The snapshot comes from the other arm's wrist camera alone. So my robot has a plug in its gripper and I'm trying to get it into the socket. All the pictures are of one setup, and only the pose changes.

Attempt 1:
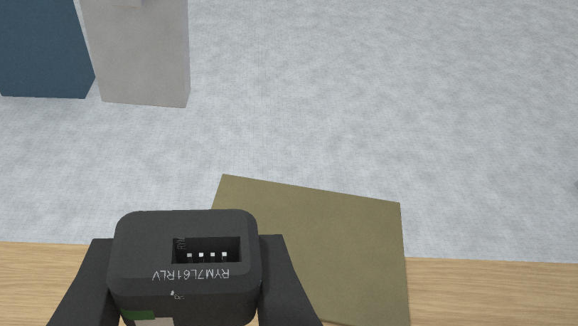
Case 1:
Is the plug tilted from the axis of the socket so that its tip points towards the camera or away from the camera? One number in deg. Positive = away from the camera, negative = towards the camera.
-3
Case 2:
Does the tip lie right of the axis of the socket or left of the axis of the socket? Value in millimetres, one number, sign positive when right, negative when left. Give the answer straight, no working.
-6
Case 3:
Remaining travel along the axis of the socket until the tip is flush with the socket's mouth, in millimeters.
25 mm

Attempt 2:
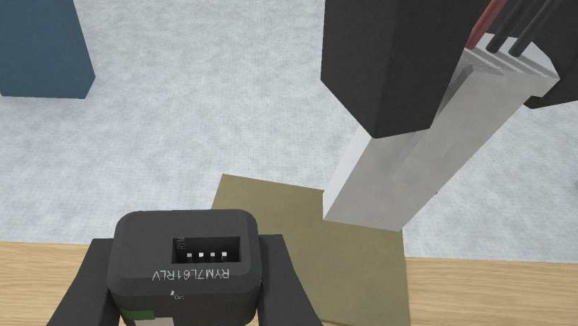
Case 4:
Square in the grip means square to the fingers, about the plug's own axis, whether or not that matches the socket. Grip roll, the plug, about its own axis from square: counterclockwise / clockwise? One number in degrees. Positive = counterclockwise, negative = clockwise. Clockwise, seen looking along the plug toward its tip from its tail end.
-23
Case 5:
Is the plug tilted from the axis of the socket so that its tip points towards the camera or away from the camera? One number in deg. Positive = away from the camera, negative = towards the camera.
7
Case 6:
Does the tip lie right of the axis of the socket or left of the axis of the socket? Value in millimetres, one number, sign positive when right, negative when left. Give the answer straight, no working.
22
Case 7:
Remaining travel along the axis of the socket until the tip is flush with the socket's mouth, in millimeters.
12 mm
